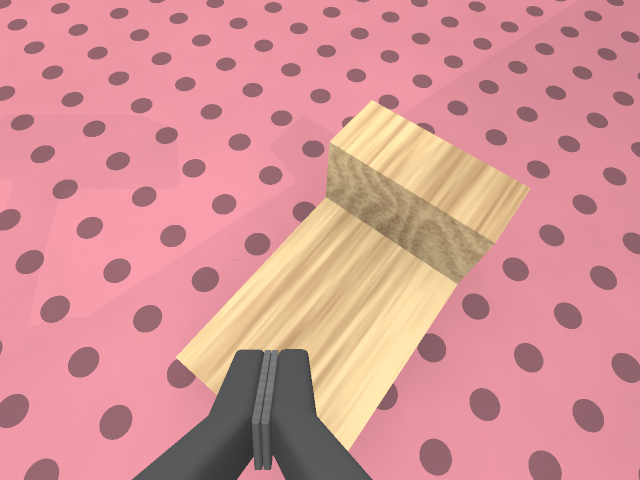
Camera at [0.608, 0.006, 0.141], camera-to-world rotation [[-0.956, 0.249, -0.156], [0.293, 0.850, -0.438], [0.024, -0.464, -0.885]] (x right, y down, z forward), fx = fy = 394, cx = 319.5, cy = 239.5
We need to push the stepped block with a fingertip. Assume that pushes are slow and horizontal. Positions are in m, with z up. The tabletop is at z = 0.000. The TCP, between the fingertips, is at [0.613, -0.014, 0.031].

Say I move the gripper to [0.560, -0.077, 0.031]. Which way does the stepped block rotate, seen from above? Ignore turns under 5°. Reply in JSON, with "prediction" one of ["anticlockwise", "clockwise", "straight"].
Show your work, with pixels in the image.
The push goes from [272, 370] to [373, 153].
In the image, it goes mostly up.
The center of mass is at [365, 266]. Projected to the push's height, it's at [372, 246].
The push's line passes left of the center of mass.
Pushing up, left of the center of mass, turns it clockwise.
Answer: {"prediction": "clockwise"}
